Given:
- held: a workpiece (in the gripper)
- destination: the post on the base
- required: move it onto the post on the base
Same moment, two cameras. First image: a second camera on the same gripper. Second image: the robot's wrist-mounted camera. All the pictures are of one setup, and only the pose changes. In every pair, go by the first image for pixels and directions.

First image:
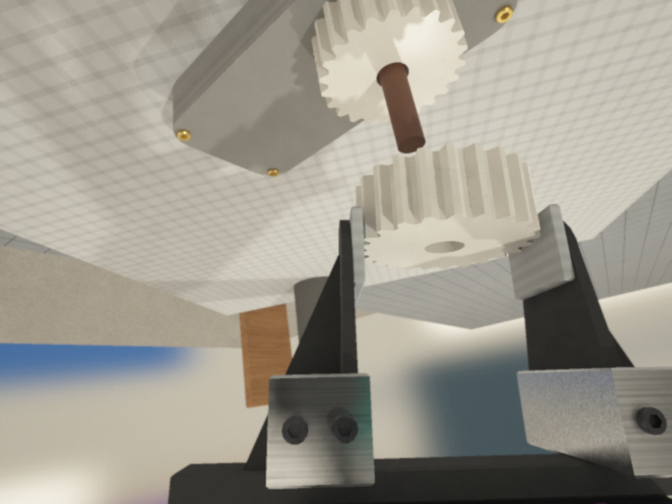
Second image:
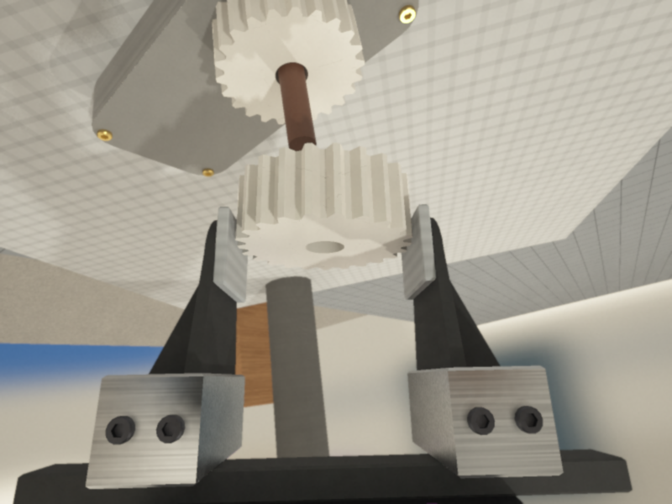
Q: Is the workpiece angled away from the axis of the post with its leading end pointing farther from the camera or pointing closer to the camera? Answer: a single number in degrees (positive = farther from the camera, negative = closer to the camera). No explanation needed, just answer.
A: -1
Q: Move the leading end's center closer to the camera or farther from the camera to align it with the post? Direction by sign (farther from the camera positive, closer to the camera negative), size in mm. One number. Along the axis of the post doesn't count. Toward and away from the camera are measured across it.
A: -1.5
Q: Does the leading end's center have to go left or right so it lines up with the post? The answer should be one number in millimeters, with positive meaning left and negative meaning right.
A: 3.3
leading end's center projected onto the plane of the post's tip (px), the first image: (424, 144)

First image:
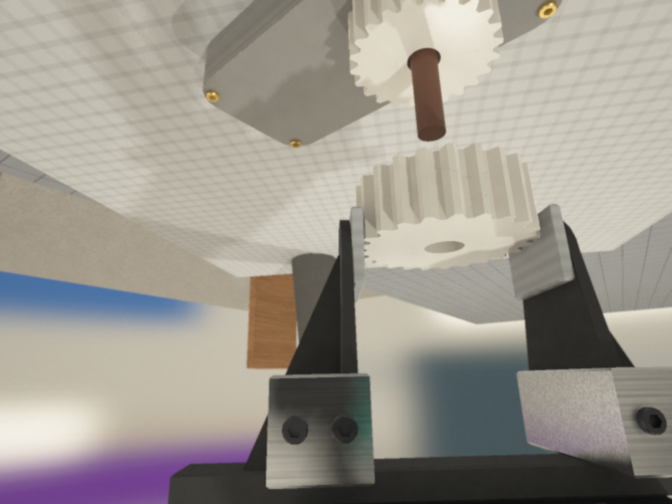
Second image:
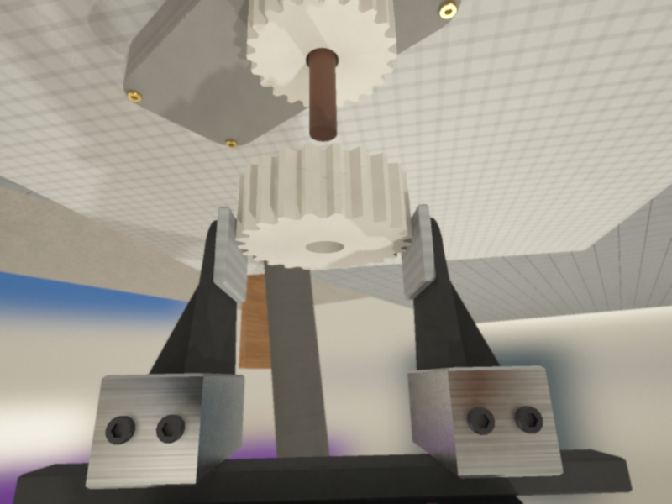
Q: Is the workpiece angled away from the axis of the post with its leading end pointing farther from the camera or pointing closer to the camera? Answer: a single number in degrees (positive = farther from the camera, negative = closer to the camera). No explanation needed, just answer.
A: 0
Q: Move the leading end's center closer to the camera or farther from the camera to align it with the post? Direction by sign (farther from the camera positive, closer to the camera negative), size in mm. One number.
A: 0.0
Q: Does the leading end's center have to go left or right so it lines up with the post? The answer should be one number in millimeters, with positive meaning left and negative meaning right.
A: 0.0
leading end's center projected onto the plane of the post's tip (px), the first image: (431, 133)

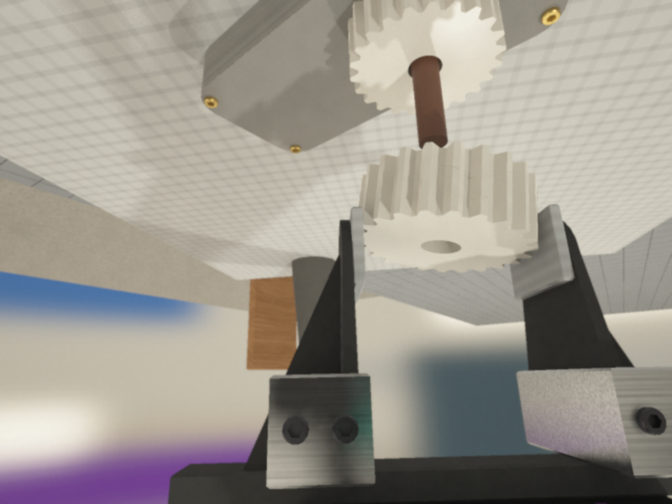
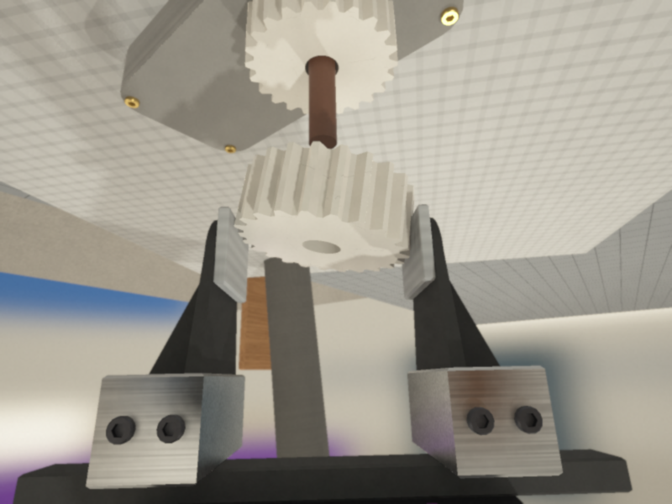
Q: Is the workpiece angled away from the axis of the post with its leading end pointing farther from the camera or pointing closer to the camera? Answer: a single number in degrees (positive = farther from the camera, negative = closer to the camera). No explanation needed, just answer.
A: 3
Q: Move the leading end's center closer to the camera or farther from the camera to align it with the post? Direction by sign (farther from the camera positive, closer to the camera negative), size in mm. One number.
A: -1.3
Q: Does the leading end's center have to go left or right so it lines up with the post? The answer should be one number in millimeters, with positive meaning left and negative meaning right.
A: 1.4
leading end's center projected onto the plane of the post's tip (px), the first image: (439, 144)

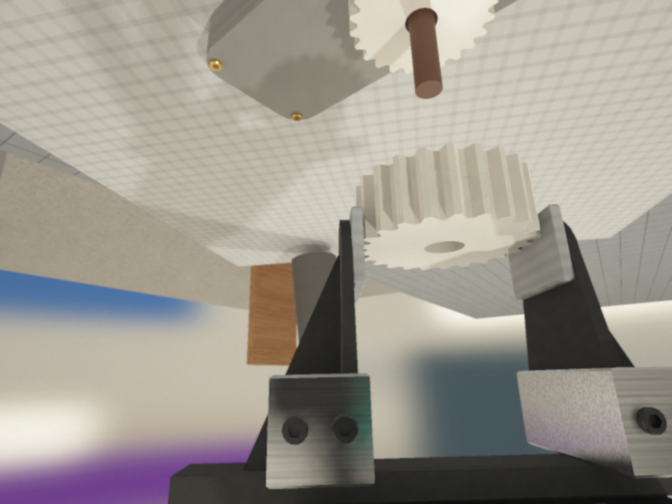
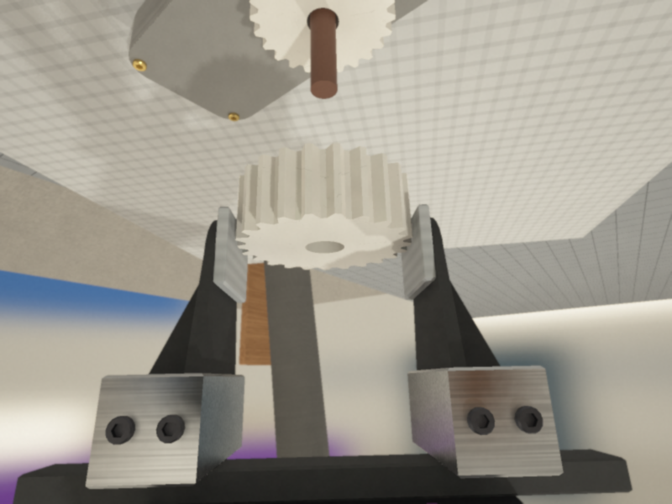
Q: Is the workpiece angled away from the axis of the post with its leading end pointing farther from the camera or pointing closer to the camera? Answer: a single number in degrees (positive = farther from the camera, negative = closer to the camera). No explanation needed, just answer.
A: 0
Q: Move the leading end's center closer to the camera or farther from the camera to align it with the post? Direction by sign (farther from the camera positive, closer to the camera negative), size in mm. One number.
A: -0.4
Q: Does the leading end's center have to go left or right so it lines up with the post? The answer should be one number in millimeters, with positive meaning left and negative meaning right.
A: -0.5
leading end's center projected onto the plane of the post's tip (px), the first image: (427, 91)

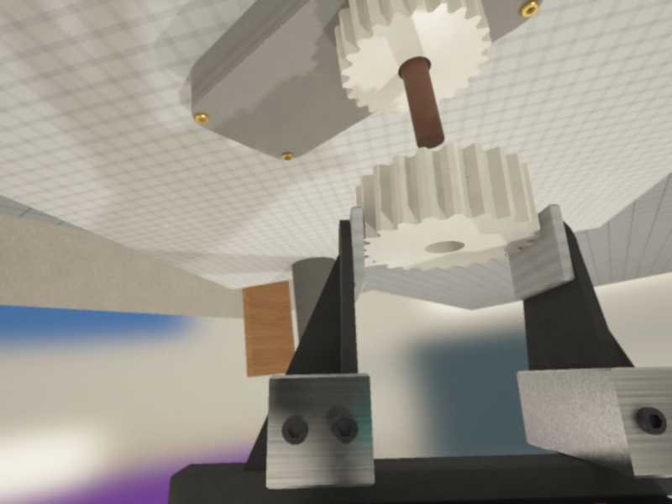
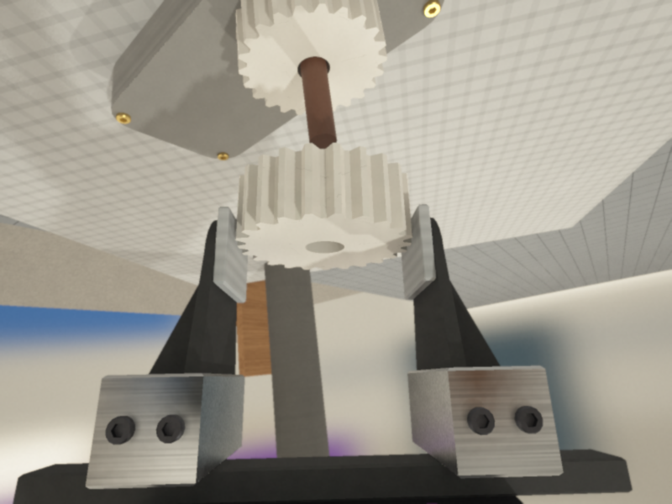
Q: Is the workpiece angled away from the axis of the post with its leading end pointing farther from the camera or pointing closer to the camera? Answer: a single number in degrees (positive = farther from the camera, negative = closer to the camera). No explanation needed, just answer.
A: 2
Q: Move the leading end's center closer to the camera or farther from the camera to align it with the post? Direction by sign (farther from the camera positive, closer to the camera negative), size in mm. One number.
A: 1.9
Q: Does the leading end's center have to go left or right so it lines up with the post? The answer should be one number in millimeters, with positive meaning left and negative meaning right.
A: -0.8
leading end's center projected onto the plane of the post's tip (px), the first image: (426, 139)
